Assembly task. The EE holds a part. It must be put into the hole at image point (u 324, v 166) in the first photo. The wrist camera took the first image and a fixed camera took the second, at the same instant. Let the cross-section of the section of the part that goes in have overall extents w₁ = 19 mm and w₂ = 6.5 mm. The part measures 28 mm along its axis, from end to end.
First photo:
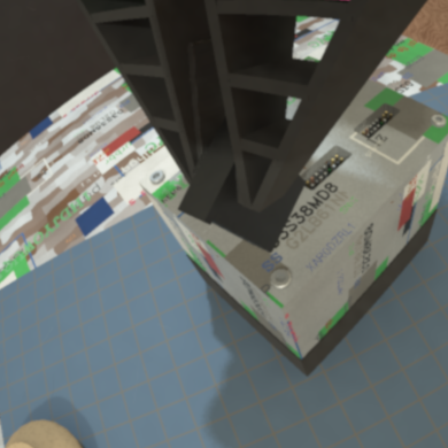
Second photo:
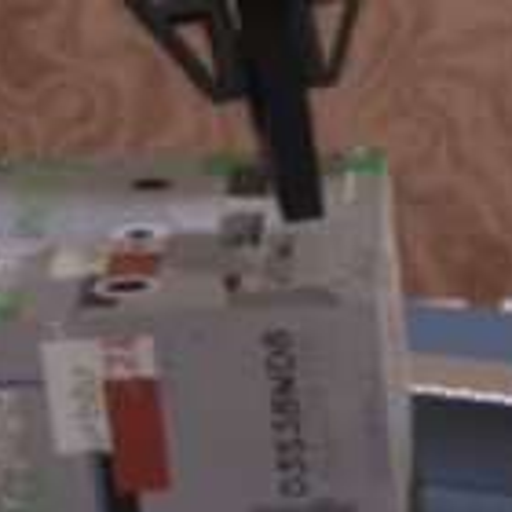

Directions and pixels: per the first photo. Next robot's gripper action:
Swing the part's top 16° right and 14° away from the camera, pivoting on its leading end. Turn it 12° clockwise, as seen from its top. Shift the part 14.2 mm right and 26.4 mm away from the camera. Then slide it straight in.
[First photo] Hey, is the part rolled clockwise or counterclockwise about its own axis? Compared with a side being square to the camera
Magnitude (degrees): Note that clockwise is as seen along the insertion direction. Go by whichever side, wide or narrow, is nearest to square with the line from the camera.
14° counterclockwise
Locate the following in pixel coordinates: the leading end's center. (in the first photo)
(278,213)
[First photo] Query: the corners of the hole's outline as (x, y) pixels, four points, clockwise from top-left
(294,180), (335,144), (353,154), (312,191)
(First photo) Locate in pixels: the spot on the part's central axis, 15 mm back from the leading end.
(249,190)
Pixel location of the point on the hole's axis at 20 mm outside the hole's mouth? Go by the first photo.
(319,117)
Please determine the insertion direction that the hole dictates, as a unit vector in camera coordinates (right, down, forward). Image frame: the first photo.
[0.18, 0.48, 0.86]
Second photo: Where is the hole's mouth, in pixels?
(240,229)
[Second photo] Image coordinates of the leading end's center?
(292,185)
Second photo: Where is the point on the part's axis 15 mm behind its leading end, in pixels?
(280,106)
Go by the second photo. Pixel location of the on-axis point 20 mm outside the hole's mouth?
(226,109)
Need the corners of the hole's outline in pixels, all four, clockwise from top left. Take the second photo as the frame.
(221,213), (265,211), (260,246), (215,248)
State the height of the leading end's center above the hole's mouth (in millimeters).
15.0
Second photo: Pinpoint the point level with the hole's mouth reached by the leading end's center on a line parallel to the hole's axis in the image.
(302,278)
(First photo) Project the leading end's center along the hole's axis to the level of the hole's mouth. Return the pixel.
(287,245)
